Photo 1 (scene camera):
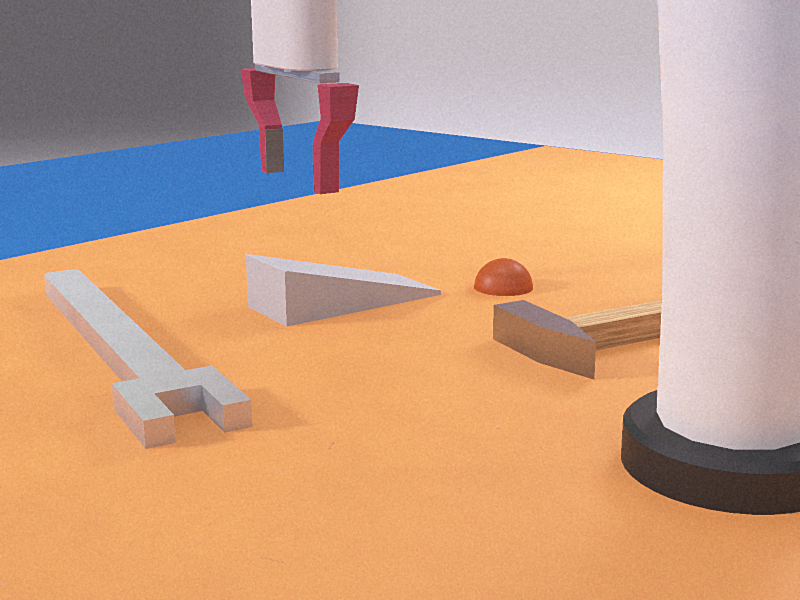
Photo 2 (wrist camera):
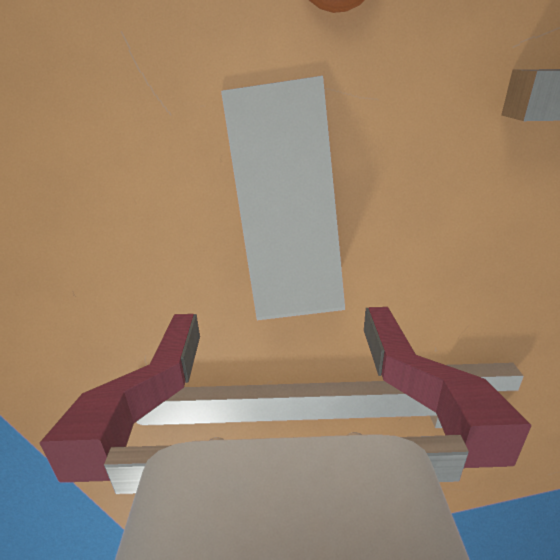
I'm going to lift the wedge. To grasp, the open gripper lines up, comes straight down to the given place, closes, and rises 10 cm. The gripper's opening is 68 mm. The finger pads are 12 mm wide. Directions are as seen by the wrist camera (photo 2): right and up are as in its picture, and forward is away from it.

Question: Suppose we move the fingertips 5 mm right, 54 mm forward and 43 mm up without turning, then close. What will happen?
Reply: It's held firmly, and lifts cleanly.

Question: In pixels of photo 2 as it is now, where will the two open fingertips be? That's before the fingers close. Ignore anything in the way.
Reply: [228, 235] and [352, 230]

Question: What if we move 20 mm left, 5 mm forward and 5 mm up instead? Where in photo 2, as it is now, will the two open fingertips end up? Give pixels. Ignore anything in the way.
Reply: [154, 311] and [315, 306]

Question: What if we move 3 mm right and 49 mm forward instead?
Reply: [223, 314] and [350, 310]

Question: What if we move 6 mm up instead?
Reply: [198, 310] and [364, 304]

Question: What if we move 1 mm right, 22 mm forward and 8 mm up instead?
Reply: [211, 302] and [356, 297]

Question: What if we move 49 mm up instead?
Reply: [198, 205] and [364, 199]

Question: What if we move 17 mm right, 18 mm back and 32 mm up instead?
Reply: [235, 244] and [422, 237]

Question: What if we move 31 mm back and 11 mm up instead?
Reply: [179, 303] and [384, 295]
